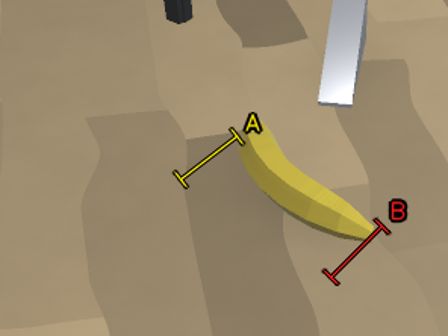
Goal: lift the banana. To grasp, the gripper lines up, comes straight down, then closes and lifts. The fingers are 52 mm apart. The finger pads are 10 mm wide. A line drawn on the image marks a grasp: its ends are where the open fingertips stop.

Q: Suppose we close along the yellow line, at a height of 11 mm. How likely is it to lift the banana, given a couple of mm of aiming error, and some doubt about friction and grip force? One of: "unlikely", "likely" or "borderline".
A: unlikely
